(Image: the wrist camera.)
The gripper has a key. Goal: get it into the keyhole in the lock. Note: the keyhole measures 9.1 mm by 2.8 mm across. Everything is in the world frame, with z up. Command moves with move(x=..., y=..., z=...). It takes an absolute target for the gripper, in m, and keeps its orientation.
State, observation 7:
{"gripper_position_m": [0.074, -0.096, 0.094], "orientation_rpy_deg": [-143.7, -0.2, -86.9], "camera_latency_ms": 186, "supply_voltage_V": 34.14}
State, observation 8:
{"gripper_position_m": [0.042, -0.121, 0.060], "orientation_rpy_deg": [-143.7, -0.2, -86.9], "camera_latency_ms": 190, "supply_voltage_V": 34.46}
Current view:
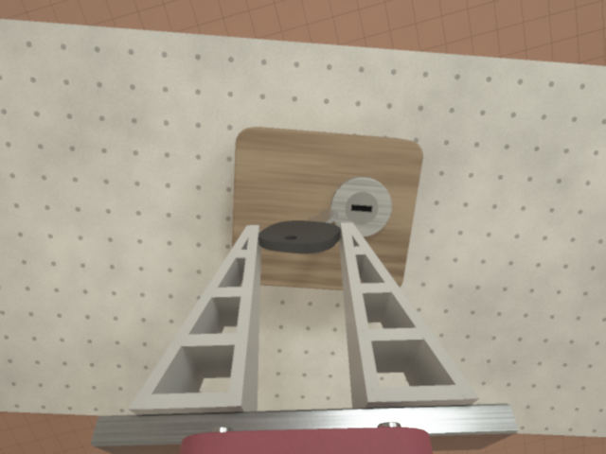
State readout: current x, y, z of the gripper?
[0.042, -0.121, 0.060]
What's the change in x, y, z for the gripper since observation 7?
[-0.032, -0.025, -0.034]
